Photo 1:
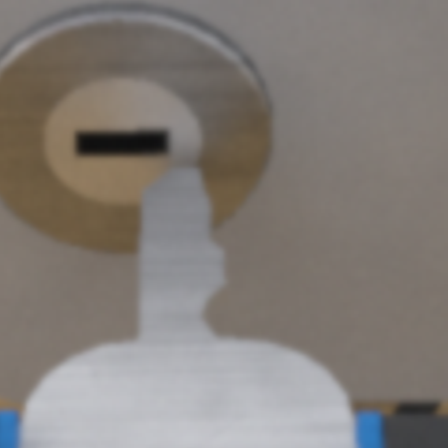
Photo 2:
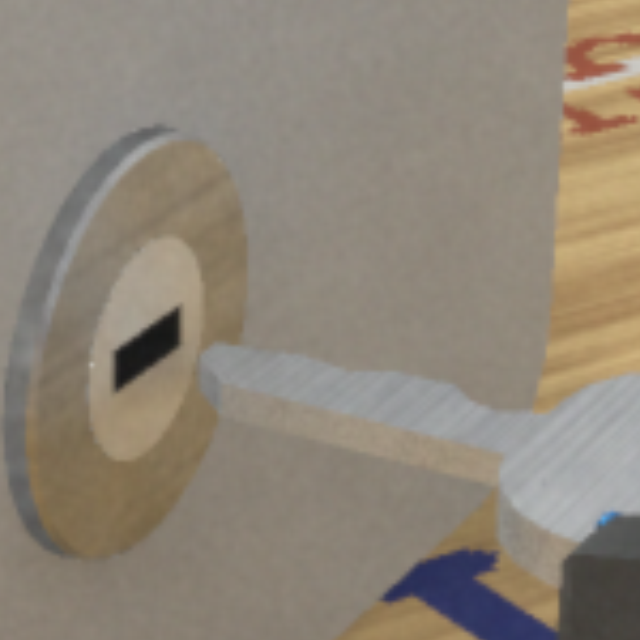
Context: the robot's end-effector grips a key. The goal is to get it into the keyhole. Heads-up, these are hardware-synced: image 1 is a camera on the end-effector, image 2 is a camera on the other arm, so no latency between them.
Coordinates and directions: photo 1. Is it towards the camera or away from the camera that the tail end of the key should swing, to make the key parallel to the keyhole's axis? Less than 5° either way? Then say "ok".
ok
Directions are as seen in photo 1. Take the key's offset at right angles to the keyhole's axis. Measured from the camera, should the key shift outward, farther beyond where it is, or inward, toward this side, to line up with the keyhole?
Inward
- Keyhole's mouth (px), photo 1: (122, 143)
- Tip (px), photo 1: (185, 177)
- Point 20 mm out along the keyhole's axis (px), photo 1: (117, 303)
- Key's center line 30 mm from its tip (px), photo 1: (186, 431)
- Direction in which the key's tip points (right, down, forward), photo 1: [0.02, -0.76, 0.65]
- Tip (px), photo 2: (207, 365)
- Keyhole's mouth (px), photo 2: (146, 348)
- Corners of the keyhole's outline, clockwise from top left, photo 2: (112, 351), (181, 302), (180, 346), (111, 396)
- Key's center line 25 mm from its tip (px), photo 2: (591, 461)
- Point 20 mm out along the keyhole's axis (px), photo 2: (455, 426)
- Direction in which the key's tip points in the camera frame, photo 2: [-0.89, -0.18, 0.42]
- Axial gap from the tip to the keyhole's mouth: 1.2 mm
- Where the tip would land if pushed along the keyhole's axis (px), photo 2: (190, 361)
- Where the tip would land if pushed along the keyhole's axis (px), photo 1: (185, 168)
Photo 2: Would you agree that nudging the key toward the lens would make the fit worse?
No
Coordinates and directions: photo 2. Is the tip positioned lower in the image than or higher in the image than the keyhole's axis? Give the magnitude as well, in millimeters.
Lower, 0.1 mm
